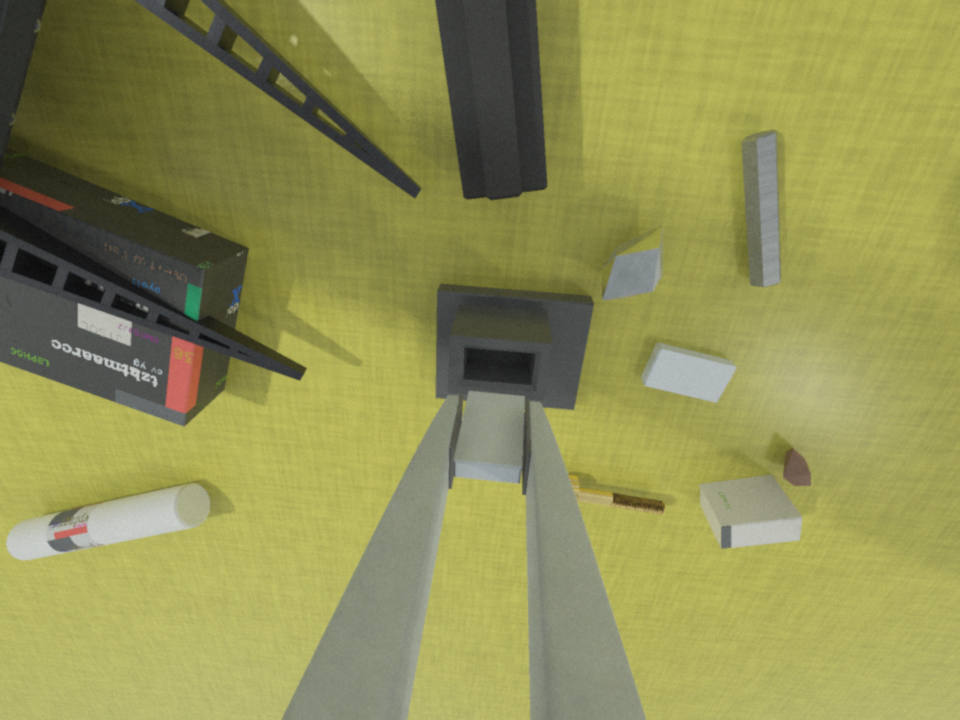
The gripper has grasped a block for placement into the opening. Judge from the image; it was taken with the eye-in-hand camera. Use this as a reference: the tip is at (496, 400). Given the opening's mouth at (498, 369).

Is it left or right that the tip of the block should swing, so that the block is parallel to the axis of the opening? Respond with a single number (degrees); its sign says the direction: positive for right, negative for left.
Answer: -2
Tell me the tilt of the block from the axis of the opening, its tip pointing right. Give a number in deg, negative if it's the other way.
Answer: 2
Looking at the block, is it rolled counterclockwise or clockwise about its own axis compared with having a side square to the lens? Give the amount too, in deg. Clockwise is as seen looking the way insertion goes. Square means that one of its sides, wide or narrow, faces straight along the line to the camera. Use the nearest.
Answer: 2° counterclockwise
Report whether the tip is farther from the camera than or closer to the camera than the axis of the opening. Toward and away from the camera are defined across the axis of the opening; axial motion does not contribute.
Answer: farther
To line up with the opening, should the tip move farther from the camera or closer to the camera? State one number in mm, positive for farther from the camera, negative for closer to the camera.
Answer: -5.4
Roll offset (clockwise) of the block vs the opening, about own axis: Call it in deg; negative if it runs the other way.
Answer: 0
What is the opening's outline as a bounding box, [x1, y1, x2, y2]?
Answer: [462, 349, 535, 387]
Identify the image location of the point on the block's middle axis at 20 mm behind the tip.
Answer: (491, 434)
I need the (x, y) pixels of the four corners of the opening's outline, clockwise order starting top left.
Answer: (463, 349), (535, 355), (531, 387), (462, 381)
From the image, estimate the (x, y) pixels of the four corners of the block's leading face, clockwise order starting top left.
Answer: (471, 391), (522, 396), (521, 408), (470, 403)
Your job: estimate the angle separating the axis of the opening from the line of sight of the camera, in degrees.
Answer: 29
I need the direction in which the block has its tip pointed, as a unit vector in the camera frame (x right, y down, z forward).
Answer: [0.09, -0.50, 0.86]
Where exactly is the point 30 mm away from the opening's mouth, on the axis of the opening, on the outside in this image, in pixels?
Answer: (495, 412)
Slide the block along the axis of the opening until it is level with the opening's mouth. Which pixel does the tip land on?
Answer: (497, 381)
